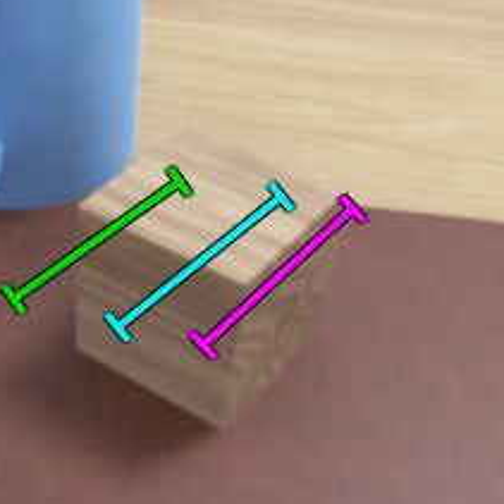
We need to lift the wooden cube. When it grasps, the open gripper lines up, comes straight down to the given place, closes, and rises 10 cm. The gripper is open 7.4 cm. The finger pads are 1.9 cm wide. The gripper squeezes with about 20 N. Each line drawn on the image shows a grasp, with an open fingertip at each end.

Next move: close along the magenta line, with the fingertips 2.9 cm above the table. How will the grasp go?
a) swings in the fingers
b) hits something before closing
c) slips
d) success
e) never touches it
d
